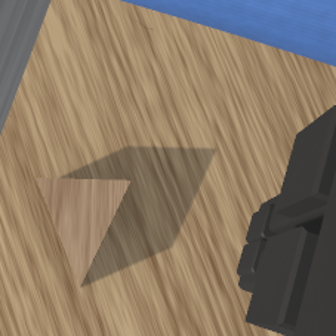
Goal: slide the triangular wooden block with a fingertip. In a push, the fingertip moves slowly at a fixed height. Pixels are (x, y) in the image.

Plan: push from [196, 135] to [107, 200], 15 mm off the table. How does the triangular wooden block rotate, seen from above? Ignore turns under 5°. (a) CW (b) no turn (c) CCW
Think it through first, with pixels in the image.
In the image, it goes mostly left.
The center of mass is at [82, 217].
The push's line passes through the center of mass.
Pushing left, through the center of mass, slides it with almost no turn.
Answer: b
